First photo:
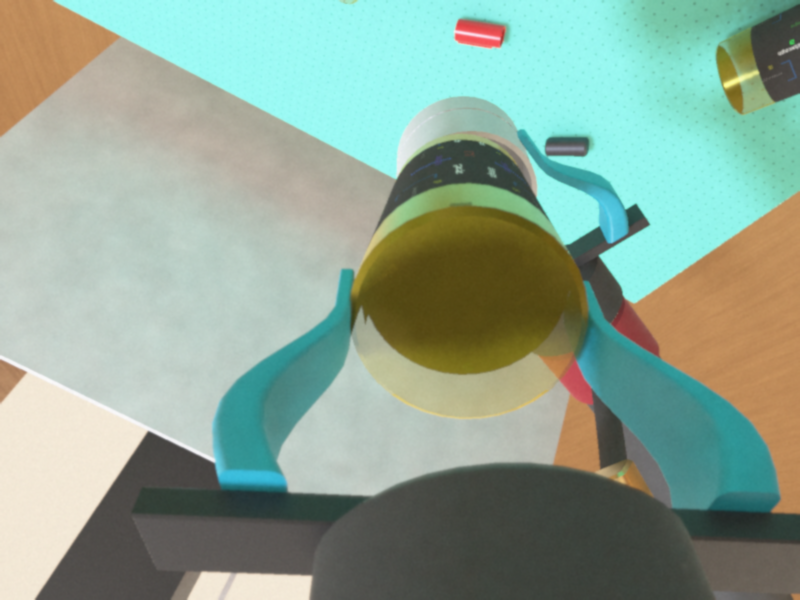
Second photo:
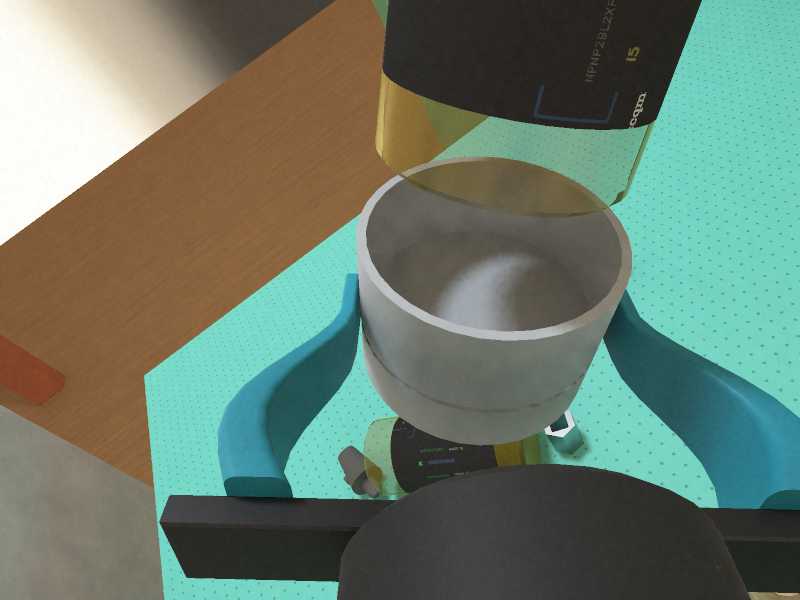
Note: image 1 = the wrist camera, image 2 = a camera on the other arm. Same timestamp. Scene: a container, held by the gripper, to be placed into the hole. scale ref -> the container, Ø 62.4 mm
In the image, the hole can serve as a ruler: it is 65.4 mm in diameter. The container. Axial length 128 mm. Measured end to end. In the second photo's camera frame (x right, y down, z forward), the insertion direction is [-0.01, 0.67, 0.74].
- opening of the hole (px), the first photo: [466, 199]
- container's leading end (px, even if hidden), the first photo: [458, 201]
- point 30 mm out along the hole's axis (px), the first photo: [471, 231]
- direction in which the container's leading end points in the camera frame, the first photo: [0.08, -0.41, 0.91]
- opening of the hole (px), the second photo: [491, 233]
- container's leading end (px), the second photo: [498, 164]
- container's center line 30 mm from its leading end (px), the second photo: [529, 33]
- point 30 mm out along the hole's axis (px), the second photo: [510, 128]
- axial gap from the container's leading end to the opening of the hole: 15.0 mm
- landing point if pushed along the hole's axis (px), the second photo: [490, 212]
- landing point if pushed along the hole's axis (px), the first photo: [456, 186]
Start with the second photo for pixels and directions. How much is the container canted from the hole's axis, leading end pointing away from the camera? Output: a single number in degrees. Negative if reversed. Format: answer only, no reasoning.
-15
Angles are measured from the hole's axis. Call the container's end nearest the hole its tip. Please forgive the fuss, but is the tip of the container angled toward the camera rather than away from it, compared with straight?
Yes
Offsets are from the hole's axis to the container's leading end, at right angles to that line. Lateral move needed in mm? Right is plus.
1.3 mm
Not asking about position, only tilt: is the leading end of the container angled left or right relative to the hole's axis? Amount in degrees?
left, 3°
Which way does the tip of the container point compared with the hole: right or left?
Left
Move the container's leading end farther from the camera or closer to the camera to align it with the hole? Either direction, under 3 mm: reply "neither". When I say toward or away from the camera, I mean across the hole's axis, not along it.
closer
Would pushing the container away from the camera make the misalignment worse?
Yes
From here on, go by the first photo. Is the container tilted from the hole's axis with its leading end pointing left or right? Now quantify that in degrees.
right, 1°
